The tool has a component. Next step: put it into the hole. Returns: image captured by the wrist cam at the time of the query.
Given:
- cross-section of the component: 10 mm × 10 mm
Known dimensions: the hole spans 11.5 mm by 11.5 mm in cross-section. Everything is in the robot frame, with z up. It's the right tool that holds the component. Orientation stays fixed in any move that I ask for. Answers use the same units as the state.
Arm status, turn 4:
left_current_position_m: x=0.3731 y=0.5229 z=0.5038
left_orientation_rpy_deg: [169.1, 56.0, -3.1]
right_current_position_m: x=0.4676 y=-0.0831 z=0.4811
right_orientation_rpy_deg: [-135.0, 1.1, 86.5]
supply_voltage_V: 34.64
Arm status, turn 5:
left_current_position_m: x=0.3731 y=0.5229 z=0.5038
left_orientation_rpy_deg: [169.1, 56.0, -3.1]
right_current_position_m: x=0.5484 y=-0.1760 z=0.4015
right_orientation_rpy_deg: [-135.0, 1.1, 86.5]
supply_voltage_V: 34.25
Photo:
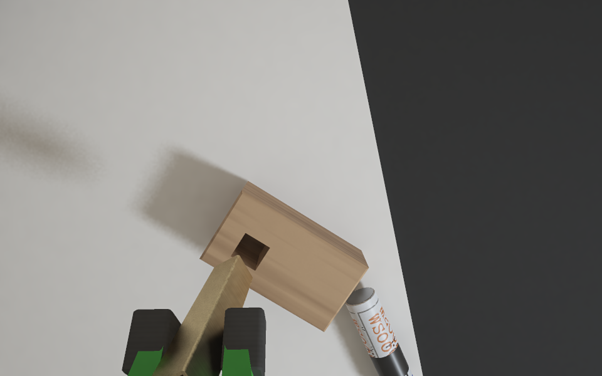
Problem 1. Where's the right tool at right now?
x=0.5484 y=-0.1760 z=0.4015

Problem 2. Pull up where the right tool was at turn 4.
x=0.4676 y=-0.0831 z=0.4811
